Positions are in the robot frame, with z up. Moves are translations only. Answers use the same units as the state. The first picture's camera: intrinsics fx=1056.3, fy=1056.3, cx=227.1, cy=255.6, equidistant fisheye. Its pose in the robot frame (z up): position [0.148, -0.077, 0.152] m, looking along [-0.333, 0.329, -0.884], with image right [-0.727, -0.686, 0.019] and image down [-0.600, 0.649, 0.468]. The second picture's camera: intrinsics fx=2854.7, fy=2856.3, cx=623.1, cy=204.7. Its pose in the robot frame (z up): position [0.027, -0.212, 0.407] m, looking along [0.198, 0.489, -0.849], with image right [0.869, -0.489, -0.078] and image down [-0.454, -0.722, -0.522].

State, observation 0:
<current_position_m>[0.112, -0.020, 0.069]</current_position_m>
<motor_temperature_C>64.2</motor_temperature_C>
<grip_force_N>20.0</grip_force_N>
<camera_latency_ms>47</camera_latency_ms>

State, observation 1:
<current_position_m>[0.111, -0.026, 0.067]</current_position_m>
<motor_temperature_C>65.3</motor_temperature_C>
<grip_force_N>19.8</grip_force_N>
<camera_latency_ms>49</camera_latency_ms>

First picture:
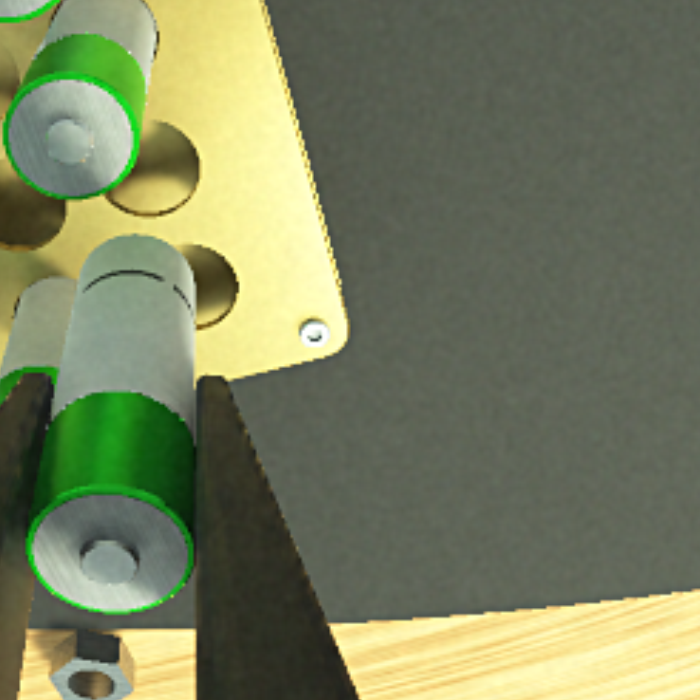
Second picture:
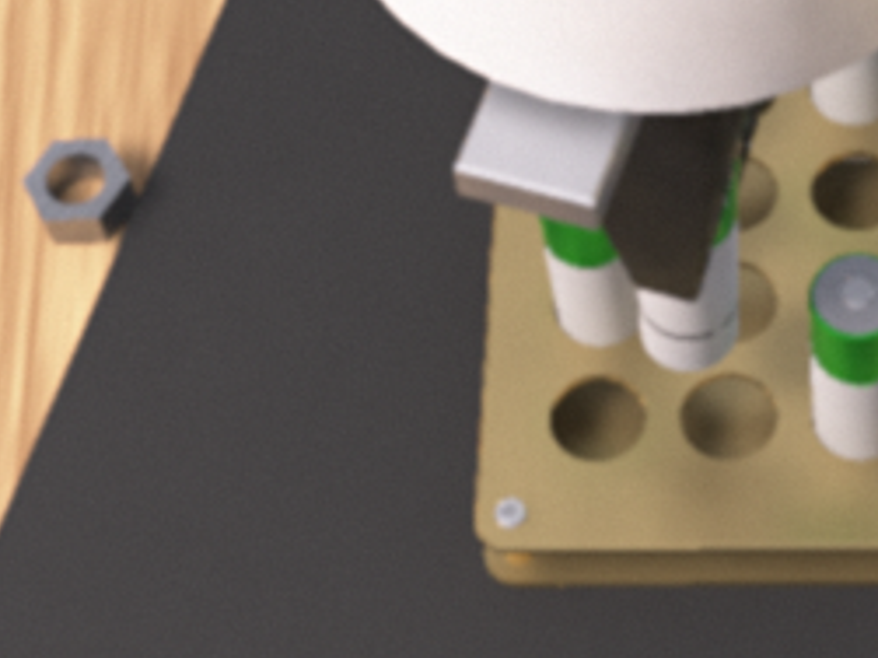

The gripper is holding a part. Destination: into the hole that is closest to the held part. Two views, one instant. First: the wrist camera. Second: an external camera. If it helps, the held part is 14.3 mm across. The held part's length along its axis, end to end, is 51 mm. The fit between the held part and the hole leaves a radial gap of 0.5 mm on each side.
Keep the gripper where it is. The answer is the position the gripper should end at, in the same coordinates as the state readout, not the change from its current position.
[0.111, -0.026, 0.067]

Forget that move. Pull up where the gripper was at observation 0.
[0.112, -0.020, 0.069]

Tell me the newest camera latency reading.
49 ms
